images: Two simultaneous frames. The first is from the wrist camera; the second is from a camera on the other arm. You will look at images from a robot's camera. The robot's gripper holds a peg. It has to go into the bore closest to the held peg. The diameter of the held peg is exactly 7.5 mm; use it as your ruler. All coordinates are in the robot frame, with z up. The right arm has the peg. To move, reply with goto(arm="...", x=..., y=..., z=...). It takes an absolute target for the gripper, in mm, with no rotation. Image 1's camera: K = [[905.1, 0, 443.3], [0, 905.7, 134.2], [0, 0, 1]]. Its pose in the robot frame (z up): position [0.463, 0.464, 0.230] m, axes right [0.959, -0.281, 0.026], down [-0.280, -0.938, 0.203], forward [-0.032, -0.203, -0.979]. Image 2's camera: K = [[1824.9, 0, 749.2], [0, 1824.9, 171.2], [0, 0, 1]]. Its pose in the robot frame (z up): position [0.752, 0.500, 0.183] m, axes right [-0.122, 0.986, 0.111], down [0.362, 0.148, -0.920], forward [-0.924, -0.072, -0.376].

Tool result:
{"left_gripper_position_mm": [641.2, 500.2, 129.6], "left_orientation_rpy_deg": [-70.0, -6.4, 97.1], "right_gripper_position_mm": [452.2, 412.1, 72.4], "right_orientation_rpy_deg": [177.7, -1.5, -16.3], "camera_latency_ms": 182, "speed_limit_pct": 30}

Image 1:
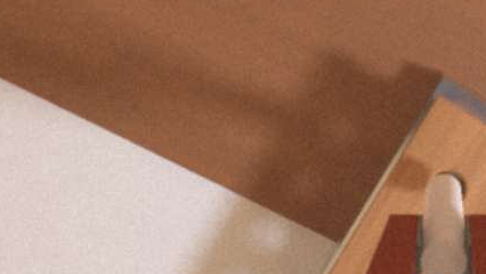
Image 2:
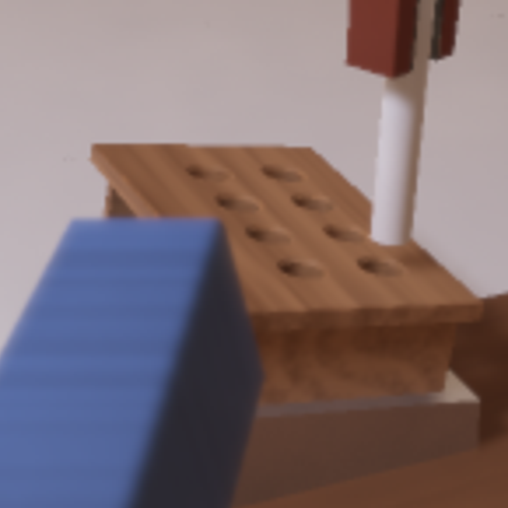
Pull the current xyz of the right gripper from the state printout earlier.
[452.2, 412.1, 72.4]
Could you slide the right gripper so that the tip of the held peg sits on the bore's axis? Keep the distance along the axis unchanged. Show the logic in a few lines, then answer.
Now at [452.2, 412.1, 72.4]
Move by [-0.2, -0.7, 0.1]
x: 452.2 - 0.2 = 452.0
y: 412.1 - 0.7 = 411.4
z: 72.4 + 0.1 = 72.5
Answer: goto(arm="right", x=452.0, y=411.4, z=72.5)
